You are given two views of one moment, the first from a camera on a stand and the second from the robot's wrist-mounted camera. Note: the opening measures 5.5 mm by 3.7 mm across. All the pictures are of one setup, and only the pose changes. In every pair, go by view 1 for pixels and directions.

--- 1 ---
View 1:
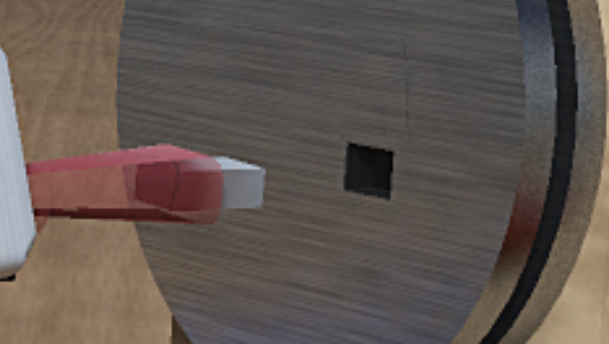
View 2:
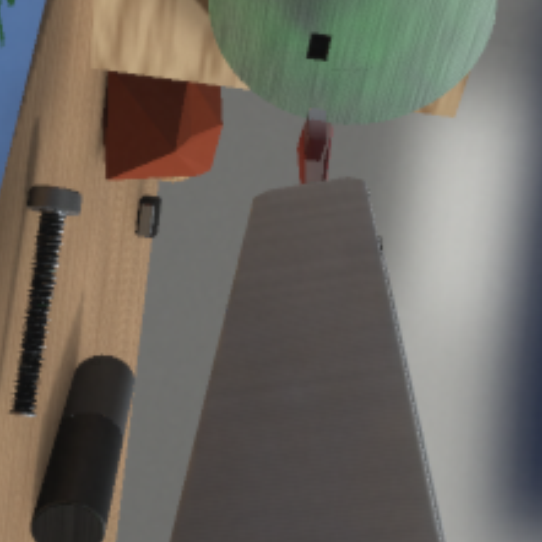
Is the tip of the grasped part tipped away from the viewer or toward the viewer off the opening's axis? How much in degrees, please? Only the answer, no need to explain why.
away, 0.7°
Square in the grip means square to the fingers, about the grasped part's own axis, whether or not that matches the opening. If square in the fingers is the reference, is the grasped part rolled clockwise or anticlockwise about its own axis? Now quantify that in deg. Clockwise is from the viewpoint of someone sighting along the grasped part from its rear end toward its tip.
clockwise, 25.1°
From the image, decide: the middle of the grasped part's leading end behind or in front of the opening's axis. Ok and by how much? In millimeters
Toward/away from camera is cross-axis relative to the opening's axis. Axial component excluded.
in front, 4.1 mm
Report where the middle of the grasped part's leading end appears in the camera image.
(244, 182)
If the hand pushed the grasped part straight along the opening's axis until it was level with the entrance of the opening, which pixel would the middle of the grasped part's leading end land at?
(402, 177)
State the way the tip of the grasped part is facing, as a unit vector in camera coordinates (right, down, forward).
[0.76, -0.06, 0.65]
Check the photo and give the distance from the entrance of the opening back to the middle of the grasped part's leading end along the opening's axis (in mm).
16.2 mm

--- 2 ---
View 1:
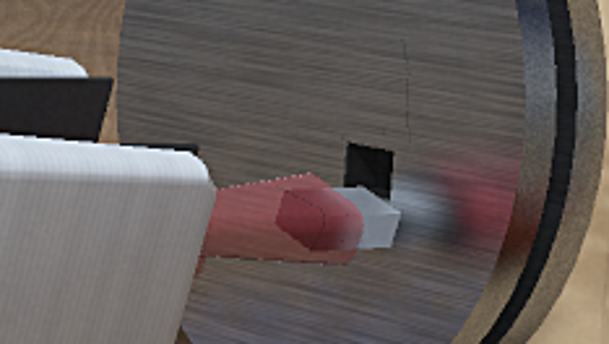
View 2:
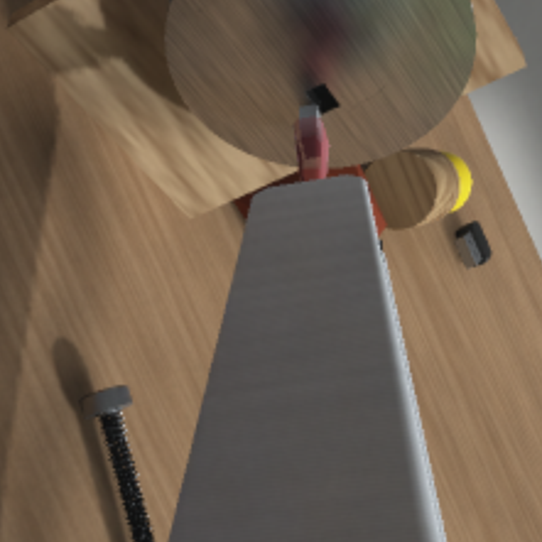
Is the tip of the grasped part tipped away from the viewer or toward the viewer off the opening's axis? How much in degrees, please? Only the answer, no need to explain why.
away, 1.3°
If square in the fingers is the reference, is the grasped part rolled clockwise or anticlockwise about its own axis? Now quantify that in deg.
0.0°
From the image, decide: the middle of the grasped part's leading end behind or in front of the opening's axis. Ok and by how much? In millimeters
in front, 1.3 mm
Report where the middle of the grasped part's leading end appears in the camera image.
(378, 216)
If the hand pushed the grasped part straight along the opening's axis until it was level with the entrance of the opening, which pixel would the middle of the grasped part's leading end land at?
(380, 216)
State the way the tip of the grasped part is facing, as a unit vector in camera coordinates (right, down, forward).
[0.75, -0.05, 0.66]
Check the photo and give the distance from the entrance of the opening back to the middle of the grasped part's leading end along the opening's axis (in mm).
0.2 mm

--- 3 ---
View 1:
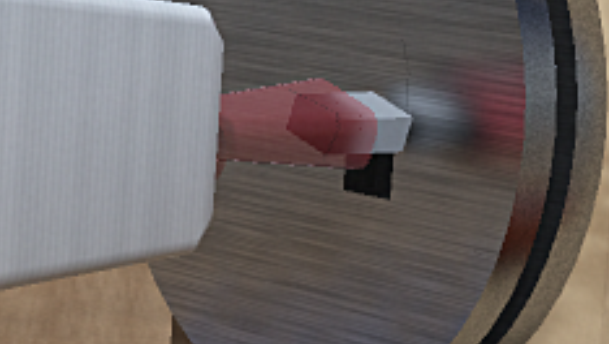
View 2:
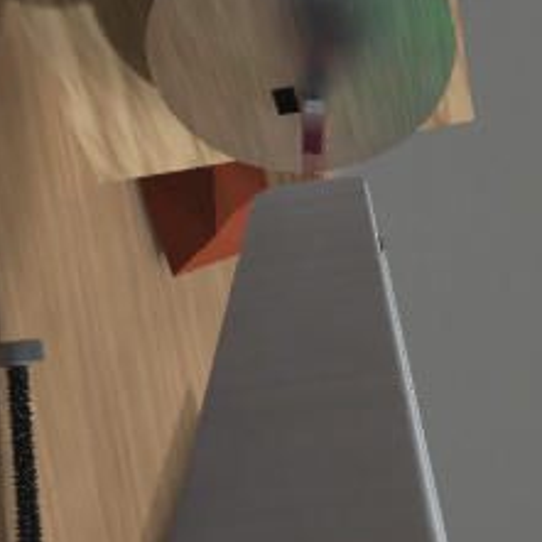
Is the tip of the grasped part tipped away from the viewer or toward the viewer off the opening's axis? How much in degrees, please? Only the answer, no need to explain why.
away, 3.4°
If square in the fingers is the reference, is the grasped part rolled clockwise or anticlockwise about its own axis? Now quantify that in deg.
clockwise, 18.2°
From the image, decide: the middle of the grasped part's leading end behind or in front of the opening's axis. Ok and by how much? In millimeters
in front, 3.2 mm
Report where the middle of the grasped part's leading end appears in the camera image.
(388, 121)
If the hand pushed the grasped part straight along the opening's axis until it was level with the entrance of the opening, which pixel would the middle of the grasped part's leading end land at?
(393, 121)
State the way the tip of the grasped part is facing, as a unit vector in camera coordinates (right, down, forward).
[0.73, -0.07, 0.68]
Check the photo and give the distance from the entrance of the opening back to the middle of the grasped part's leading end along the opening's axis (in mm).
0.5 mm
